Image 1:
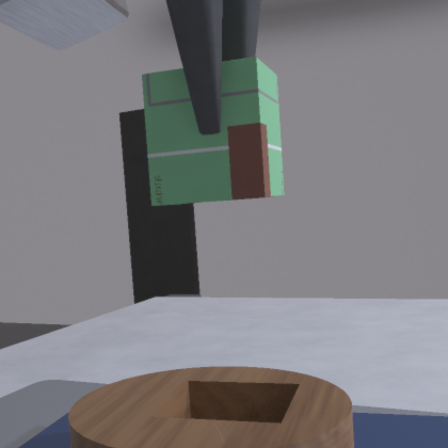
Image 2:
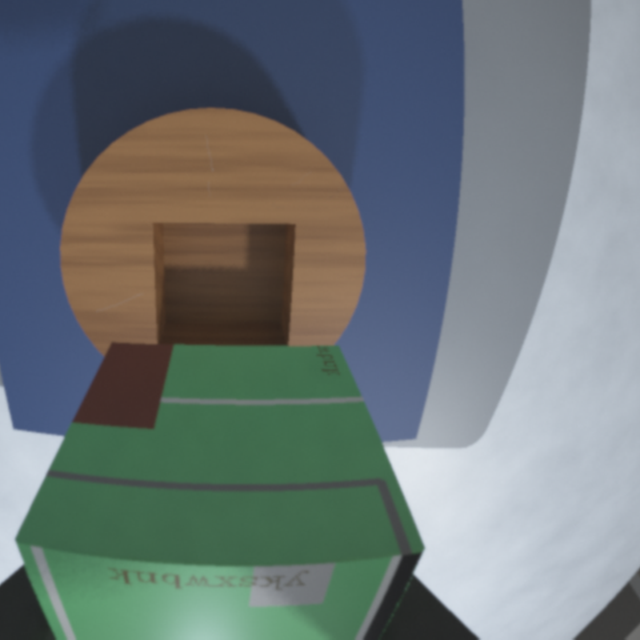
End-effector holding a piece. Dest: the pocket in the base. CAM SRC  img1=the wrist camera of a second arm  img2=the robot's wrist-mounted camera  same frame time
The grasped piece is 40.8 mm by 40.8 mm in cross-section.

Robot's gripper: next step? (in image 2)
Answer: It's lined up and straight, so guide it straight in.
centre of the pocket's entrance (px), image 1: x=229, y=399
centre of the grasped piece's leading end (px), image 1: x=220, y=200
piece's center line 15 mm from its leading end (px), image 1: x=218, y=160
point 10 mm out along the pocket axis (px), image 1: x=227, y=374
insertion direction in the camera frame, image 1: [0.08, 0.99, 0.08]
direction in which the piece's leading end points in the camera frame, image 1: [0.08, 0.99, 0.08]
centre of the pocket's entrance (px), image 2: x=223, y=290
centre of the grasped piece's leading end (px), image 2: x=223, y=435
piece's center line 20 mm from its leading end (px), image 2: x=221, y=508
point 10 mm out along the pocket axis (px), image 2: x=223, y=301
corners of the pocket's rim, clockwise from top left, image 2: x=152, y=222, x=295, y=223, x=288, y=351, x=157, y=349
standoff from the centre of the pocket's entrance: 76.6 mm
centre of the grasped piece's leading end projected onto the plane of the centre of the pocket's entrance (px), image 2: x=226, y=295
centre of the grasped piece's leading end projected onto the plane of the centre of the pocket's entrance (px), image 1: x=234, y=398
